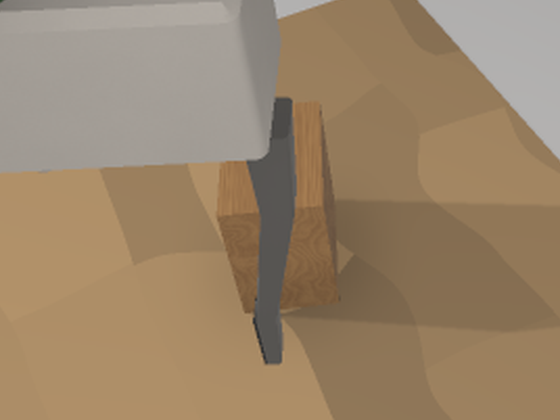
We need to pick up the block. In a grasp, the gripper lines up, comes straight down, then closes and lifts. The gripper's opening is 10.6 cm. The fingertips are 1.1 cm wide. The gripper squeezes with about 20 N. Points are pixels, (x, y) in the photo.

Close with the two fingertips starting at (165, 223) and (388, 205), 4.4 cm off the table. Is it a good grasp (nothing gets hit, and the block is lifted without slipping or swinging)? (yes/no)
yes
